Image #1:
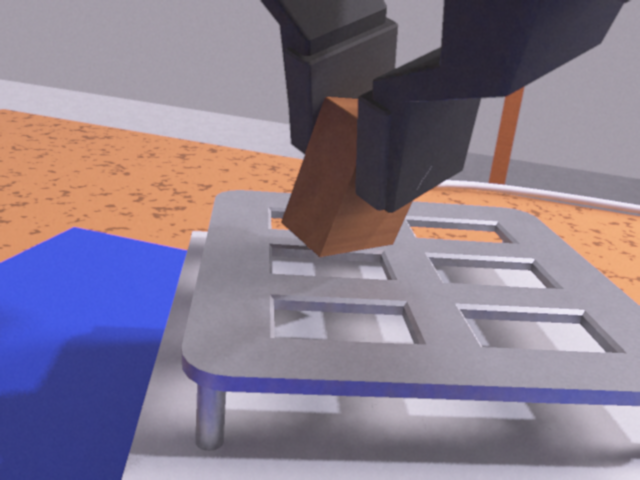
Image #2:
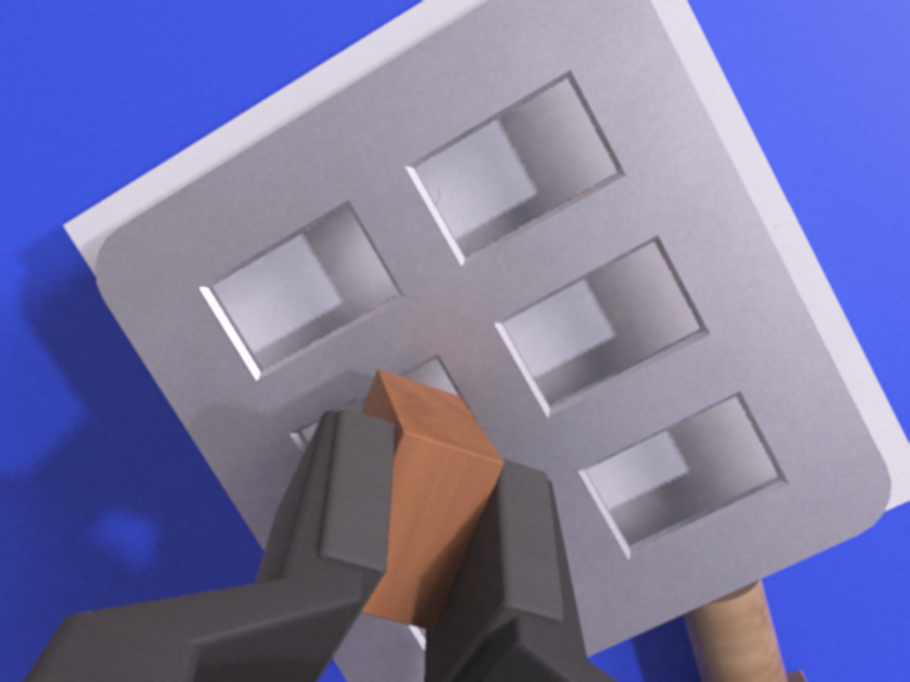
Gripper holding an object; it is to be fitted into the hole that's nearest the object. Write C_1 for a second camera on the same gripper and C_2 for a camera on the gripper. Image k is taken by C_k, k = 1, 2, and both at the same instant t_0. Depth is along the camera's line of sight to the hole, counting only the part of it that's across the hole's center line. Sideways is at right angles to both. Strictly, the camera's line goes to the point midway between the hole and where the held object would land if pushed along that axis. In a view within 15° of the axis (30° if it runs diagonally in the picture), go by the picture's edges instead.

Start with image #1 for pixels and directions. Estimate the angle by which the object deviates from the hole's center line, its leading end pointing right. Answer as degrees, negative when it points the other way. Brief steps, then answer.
Leading end at [338, 234]
10 mm back along its center line: [353, 197]
If it were straight, that would be at [343, 192]
The difference has a component of 11.0 px right
At about 4.5 px/mm, that's 11.0 / 4.5 = 2.4 mm
Its rear end leans asin(2.4 / 10) = 14° that way, so its leading end points left
Final answer: -14

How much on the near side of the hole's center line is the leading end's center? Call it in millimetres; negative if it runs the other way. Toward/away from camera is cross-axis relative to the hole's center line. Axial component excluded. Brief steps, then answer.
Image #1: leading end at [338, 234], hole at [330, 261]
Image #2: leading end at [391, 453], hole at [389, 439]
Let g be the gap along the axis, d the offset away from image #1's camera, and s the offset to the right in image #1
s ≈ 1.2 mm
In image #1 it looks 6.2 mm out along the axis: 0.92 g + 0.38 d = 6.2
In image #2 it looks 1.9 mm out along the axis: 0.35 g - 0.65 d - 0.68 s = 1.9
Solving: g = 6.9 mm, d = -0.4 mm
Final answer: +0.4

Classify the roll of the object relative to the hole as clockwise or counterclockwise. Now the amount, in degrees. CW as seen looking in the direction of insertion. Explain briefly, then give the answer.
Across its leading end, its midline runs from [319, 218] to [358, 251]
Matched to the hole, that would run from [336, 220] to [340, 249]
So it's rolled about 39° counterclockwise
Final answer: counterclockwise, 39 deg

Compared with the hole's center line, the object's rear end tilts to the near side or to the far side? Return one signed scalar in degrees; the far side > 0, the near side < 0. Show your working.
If it were straight, the object would be seen about 70° from end-on
It's seen about 64° from end-on
Its rear end leans 70 - 64 = 6° to the near side, so its leading end points to the far side
Final answer: -6
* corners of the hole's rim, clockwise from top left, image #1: [272, 244], [381, 251], [393, 278], [273, 272]
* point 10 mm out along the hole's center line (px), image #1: [334, 220]
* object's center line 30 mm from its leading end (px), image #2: [419, 534]
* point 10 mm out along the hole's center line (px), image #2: [380, 460]
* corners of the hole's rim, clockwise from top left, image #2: [296, 435], [436, 359], [485, 443], [345, 515]
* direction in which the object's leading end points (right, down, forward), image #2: [-0.18, -0.23, 0.96]
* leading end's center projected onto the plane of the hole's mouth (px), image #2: [397, 439]
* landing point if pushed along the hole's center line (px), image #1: [335, 262]
